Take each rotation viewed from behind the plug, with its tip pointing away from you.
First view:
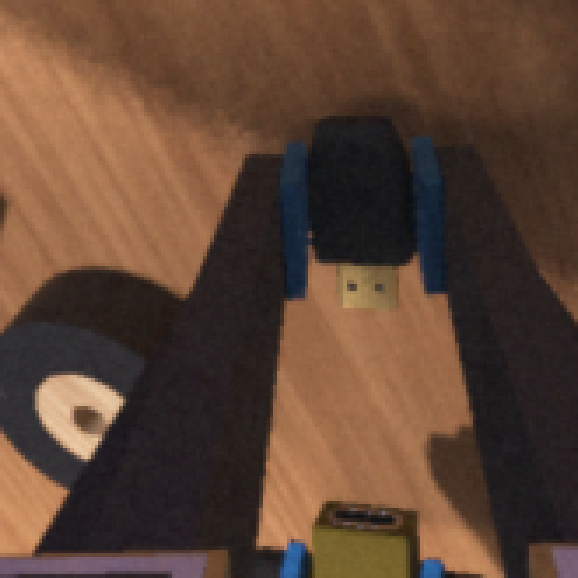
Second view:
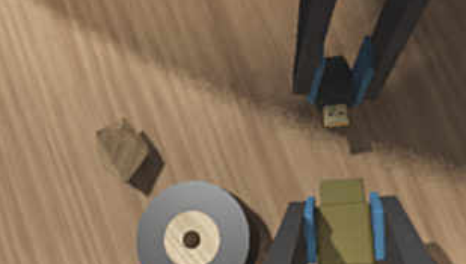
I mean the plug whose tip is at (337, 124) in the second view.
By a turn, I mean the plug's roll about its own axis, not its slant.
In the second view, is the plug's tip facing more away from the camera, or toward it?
toward
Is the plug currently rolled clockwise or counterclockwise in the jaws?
clockwise
